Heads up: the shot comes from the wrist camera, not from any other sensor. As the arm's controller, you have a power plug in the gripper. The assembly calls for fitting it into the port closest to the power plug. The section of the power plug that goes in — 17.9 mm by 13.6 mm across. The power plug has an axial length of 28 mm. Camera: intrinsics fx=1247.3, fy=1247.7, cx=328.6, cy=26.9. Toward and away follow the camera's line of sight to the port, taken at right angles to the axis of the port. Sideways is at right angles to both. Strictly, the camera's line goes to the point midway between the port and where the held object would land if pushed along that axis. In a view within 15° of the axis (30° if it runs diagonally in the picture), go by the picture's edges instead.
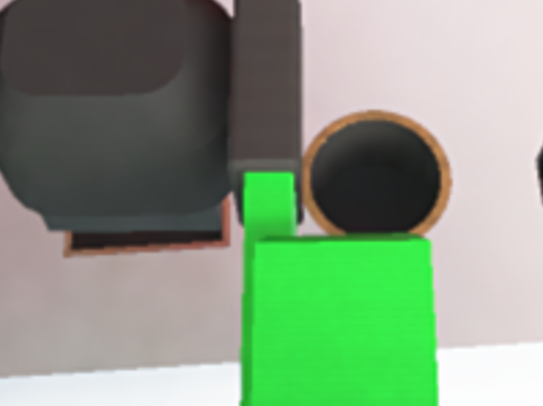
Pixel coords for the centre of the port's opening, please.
(148, 192)

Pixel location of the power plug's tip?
(140, 172)

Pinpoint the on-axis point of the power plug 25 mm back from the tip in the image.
(100, 54)

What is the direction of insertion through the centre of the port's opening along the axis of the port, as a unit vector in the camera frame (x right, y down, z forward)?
[0.01, 0.52, 0.85]

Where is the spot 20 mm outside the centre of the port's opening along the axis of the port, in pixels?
(123, 117)

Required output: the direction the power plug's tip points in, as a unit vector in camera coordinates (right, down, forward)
[0.01, 0.52, 0.85]

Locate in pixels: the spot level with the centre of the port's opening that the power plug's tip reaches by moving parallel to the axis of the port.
(164, 243)

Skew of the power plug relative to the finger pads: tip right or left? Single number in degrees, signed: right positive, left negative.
0.1

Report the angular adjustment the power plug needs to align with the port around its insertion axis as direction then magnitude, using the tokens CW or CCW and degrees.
CCW 2.9

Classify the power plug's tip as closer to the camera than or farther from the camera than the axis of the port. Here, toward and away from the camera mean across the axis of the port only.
Closer

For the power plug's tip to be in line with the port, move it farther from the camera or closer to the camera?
Farther
